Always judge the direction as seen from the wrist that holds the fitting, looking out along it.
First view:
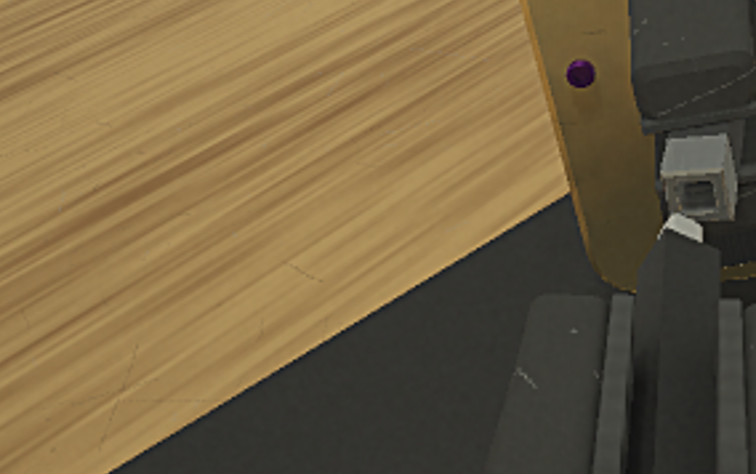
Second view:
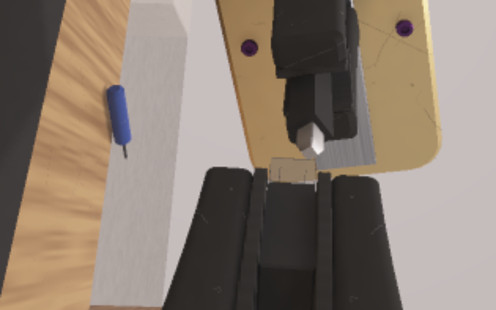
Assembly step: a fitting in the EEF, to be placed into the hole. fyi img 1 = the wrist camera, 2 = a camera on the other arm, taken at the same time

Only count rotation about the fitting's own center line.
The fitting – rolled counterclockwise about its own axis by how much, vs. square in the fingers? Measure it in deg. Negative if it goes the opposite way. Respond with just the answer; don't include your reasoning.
-26
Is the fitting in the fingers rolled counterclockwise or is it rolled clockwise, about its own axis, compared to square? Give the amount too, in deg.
26 degrees clockwise
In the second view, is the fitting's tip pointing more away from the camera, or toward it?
Toward
